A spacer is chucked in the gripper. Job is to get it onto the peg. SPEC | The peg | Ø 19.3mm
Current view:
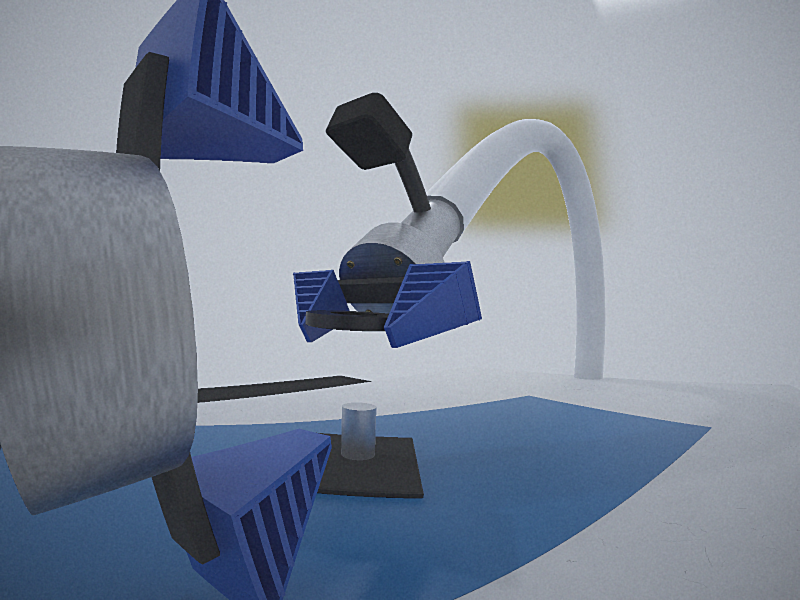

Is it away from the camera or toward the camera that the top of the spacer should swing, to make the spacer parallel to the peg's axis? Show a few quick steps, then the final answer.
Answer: If it were straight, the spacer would be seen about 88° from end-on
It's seen about 85° from end-on
Its top leans 88 - 85 = 3° toward the camera, so its lower end points away from the camera
=> away

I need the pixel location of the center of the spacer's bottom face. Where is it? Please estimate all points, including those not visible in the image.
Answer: (353, 326)

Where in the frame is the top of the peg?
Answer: (359, 406)

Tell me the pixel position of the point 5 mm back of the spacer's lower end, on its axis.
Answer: (354, 317)

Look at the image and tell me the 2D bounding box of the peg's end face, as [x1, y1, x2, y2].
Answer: [342, 402, 376, 410]

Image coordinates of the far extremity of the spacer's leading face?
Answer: (354, 322)

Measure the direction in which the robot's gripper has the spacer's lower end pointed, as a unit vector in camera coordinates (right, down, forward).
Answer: [-0.05, 1.00, 0.02]

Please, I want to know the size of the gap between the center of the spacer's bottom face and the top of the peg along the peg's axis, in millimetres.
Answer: 44.7 mm

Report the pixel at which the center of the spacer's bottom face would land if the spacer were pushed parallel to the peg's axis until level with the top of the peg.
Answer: (351, 404)
